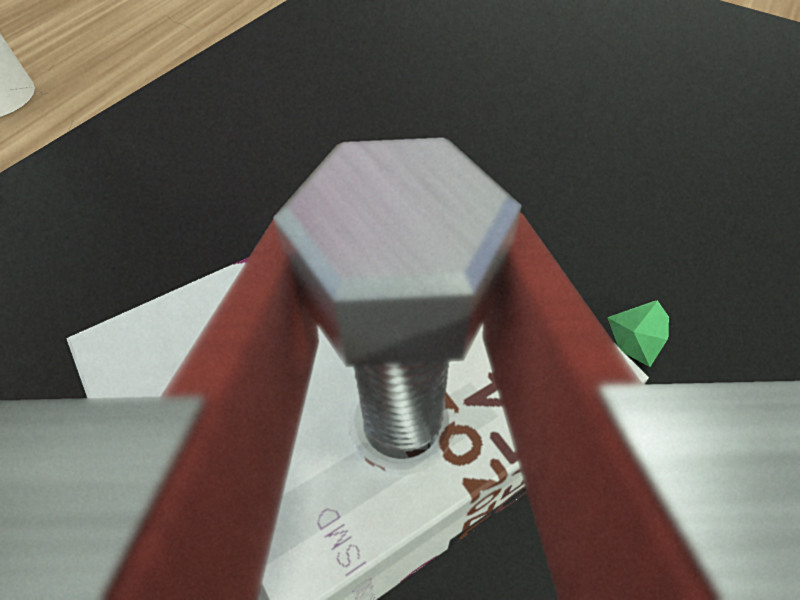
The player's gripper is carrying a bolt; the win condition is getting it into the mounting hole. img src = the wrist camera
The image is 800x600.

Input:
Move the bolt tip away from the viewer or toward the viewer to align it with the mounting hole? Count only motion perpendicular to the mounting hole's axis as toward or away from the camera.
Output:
Away
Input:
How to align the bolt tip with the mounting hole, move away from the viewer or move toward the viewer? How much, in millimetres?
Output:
3.8 mm away
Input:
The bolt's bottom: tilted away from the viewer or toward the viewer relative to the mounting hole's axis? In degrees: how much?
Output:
0°
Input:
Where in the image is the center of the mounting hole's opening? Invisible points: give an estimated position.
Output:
(401, 417)
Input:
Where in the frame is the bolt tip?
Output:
(402, 413)
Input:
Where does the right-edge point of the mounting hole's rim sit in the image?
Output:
(440, 418)
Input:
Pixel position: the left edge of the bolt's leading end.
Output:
(365, 413)
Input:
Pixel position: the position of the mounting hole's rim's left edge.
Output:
(362, 417)
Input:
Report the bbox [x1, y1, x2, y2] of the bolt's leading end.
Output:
[365, 380, 440, 449]
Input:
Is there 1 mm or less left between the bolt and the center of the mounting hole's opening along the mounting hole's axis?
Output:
No
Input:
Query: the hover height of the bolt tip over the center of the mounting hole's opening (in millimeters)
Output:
9.9
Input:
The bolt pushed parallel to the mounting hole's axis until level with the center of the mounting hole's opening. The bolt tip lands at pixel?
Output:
(402, 434)
